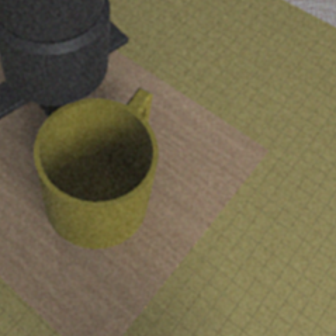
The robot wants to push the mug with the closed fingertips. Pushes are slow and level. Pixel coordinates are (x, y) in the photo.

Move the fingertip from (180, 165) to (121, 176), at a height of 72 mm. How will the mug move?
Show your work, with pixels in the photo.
In the photo, it goes mostly left.
The center of mass is at (100, 174). Projected to the push's height, it's at (100, 147).
The push's line passes below the center of mass.
Pushing left, below the center of mass, turns it clockwise.
Answer: It slides, and turns clockwise by about 25° (seen from above).
